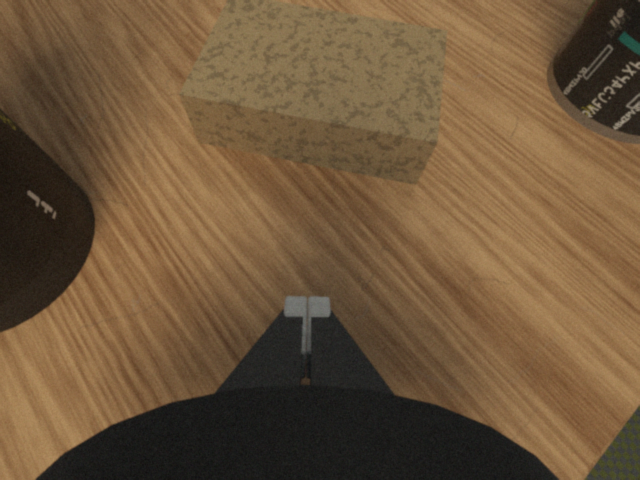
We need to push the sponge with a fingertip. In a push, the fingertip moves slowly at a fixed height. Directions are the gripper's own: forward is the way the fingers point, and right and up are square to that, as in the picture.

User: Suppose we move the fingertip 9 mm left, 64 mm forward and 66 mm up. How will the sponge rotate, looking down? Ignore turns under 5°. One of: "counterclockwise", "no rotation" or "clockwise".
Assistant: clockwise
